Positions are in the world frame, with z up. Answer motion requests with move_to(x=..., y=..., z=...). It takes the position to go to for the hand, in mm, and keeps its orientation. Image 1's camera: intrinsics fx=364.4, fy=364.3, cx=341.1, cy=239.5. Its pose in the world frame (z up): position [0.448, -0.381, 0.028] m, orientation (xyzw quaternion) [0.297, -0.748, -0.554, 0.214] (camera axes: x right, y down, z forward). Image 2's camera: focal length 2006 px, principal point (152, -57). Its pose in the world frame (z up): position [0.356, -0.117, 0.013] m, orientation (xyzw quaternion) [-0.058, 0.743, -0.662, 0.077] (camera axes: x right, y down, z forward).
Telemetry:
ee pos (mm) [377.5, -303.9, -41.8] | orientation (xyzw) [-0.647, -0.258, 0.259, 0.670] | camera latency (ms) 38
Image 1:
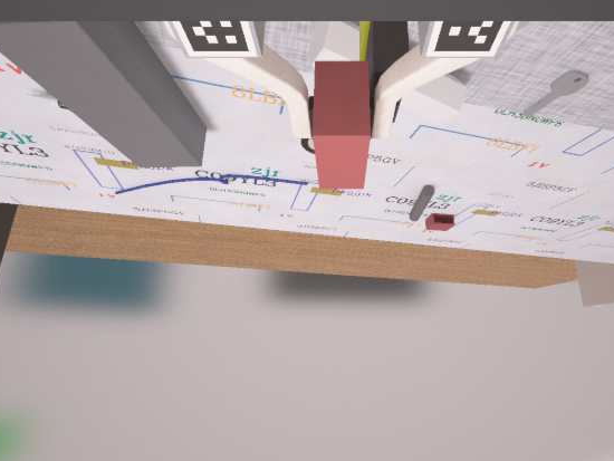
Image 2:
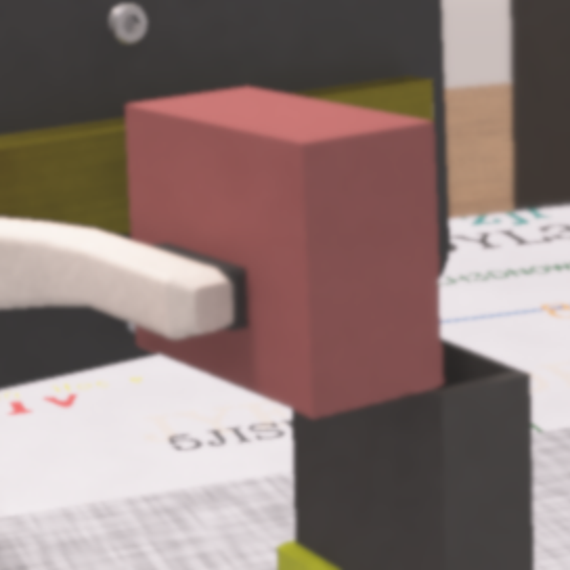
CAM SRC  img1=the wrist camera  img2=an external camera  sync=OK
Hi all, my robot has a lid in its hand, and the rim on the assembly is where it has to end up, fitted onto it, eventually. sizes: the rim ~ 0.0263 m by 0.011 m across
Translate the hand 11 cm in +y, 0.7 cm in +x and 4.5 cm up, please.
move_to(x=384.5, y=-193.9, z=3.2)
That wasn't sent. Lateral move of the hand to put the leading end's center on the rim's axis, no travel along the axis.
move_to(x=366.1, y=-312.5, z=-41.8)
